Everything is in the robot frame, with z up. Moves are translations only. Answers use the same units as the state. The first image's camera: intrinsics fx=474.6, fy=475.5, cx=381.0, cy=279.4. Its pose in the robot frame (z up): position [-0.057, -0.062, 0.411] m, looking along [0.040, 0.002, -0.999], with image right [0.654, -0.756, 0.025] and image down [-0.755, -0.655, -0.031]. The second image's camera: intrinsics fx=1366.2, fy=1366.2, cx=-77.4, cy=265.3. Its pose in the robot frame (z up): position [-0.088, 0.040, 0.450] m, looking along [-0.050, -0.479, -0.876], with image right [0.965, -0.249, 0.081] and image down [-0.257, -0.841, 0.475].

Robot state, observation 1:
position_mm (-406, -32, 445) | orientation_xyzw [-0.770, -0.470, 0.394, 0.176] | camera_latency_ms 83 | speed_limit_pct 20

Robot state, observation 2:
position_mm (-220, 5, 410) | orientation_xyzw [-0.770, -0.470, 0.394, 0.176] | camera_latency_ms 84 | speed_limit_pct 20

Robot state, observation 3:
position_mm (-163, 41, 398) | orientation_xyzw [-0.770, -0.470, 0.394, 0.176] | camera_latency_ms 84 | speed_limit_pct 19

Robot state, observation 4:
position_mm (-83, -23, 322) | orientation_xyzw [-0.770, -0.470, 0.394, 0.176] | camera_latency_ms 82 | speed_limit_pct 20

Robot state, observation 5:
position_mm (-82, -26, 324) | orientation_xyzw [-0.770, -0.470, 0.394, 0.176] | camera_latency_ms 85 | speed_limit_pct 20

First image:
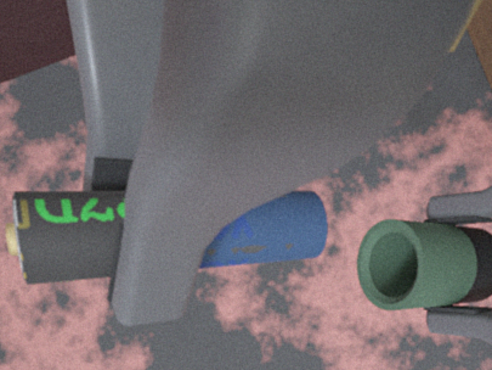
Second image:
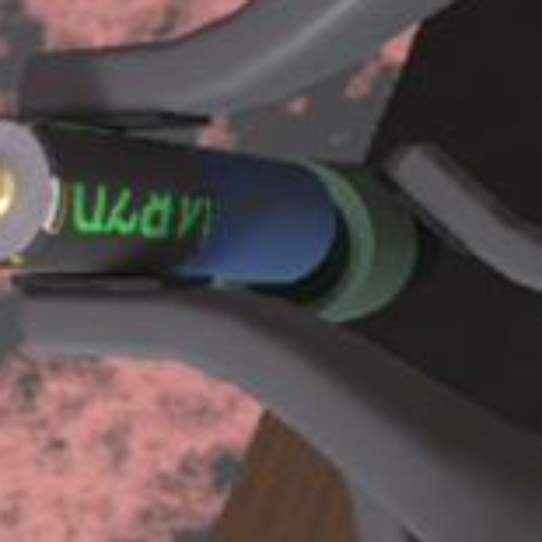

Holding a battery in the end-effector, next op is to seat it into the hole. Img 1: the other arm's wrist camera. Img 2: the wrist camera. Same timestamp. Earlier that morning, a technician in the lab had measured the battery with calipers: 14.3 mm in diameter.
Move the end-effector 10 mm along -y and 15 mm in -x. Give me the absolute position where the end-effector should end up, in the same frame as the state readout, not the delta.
(-97, -36, 324)
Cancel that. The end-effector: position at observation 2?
(-220, 5, 410)
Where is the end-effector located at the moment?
(-82, -26, 324)
